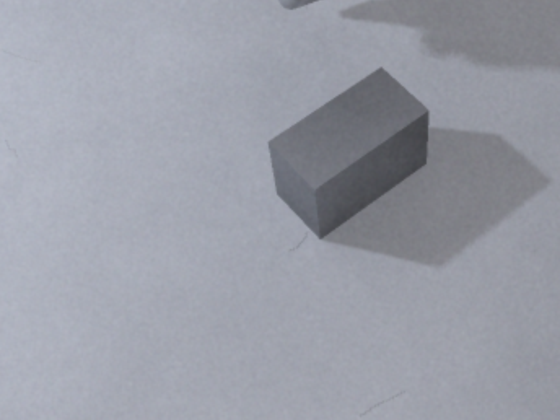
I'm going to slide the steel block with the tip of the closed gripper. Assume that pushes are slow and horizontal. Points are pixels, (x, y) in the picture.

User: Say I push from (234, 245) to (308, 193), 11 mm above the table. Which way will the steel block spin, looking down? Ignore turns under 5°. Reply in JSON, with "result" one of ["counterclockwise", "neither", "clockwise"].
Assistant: {"result": "neither"}

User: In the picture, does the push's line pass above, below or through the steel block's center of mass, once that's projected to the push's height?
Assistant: Through it

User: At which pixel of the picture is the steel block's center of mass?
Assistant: (350, 153)

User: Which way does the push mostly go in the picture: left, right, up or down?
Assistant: right
